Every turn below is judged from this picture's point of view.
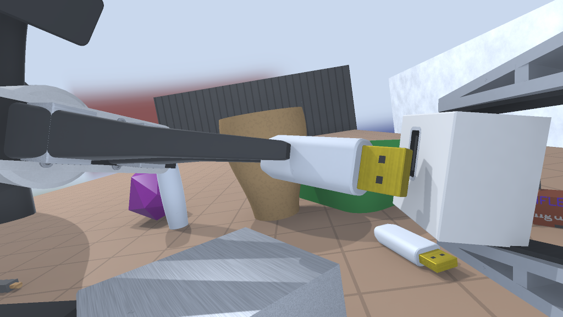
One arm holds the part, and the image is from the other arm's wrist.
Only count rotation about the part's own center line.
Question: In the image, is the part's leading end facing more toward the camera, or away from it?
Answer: Toward
